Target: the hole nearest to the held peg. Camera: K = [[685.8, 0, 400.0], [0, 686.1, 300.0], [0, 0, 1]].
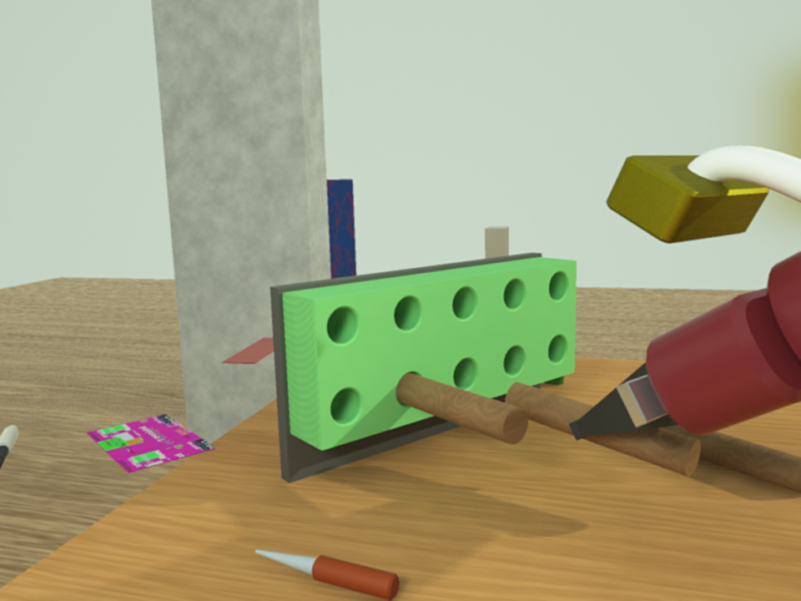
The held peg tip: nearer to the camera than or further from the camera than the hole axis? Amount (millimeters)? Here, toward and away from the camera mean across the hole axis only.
further, 2.0 mm
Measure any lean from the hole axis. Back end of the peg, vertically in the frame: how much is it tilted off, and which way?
2°, down
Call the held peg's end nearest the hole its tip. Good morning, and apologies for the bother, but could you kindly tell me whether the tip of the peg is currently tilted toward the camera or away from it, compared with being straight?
Toward
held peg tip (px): x=513, y=397
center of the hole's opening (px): x=466, y=374
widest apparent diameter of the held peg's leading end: 32 px
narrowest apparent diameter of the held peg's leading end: 16 px
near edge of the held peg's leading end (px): x=506, y=395
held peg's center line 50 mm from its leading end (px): x=596, y=425
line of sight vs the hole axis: 46°
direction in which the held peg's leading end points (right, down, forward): [-0.74, -0.20, 0.64]
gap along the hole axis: 38.2 mm
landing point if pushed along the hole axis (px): x=466, y=382
